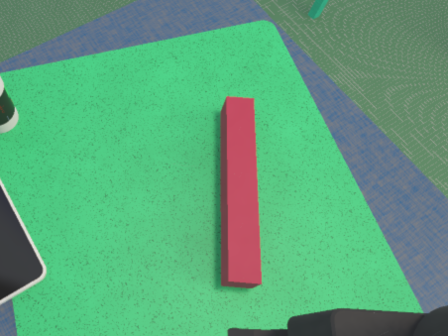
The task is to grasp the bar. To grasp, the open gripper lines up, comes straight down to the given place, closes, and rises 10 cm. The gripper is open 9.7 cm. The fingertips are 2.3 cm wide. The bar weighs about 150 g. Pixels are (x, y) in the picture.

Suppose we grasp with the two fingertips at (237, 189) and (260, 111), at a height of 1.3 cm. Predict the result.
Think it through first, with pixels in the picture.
Way in: a finger hits the bar at (252, 187).
Answer: A finger hits the bar on the way in.
